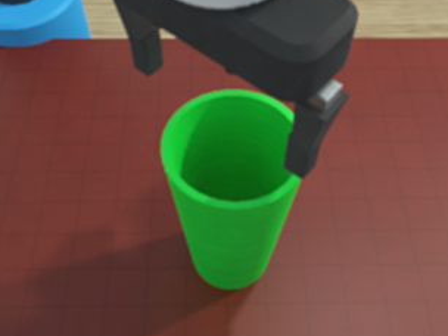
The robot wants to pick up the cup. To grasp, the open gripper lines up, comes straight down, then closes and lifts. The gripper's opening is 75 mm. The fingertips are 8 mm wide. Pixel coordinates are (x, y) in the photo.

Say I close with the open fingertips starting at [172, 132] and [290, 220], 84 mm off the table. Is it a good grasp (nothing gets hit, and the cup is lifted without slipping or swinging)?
Yes
